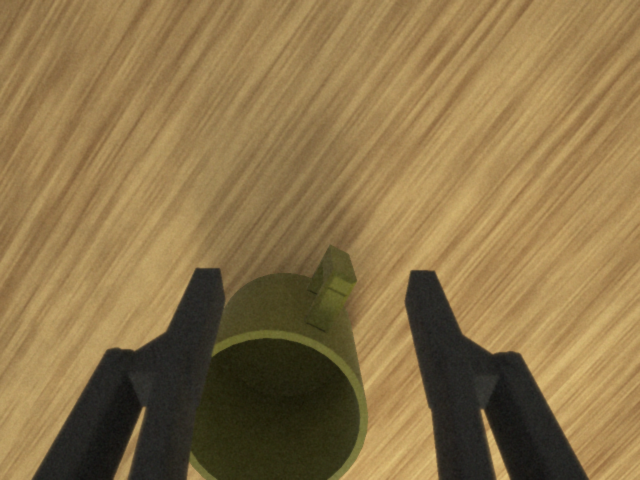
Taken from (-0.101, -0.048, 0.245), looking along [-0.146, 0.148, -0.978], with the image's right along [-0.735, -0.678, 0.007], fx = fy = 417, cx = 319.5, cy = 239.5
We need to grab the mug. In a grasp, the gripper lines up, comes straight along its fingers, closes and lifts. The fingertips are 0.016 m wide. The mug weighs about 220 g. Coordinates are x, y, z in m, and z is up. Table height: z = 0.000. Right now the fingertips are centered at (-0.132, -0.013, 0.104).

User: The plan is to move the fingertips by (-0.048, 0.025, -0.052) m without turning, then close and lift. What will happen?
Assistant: It's held firmly, and lifts cleanly.

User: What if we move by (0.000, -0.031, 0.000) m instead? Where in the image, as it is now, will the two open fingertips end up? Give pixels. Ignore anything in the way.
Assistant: (281, 221) and (470, 223)

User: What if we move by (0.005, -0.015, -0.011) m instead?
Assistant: (246, 237) and (420, 239)

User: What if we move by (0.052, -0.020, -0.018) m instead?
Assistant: (158, 141) and (334, 143)

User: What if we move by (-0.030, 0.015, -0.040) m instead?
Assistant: (271, 323) and (411, 325)

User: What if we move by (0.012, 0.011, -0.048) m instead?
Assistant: (211, 253) and (350, 255)

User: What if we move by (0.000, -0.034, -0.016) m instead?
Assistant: (289, 209) and (461, 211)

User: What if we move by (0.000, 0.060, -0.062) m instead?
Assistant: (176, 329) and (301, 330)

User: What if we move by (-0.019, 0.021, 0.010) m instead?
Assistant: (221, 372) and (410, 373)
